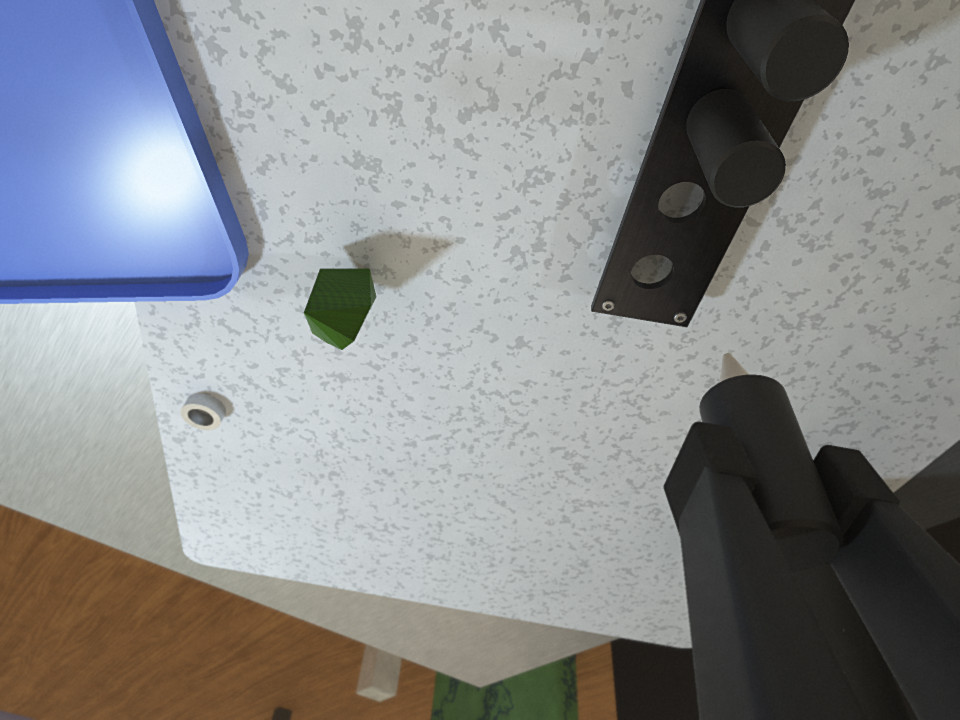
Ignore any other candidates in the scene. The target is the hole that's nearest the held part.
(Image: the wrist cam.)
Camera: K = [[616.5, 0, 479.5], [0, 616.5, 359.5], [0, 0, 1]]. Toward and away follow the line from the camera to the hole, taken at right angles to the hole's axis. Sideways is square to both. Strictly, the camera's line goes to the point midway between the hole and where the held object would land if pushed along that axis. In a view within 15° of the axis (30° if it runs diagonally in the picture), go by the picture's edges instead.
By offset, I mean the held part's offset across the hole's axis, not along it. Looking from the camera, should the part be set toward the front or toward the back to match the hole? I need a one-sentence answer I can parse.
It should be set toward the back.
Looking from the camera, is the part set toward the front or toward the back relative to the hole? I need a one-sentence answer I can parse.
It is set toward the front.
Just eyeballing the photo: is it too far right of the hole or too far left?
It's too far left.
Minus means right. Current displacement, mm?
1.5 mm
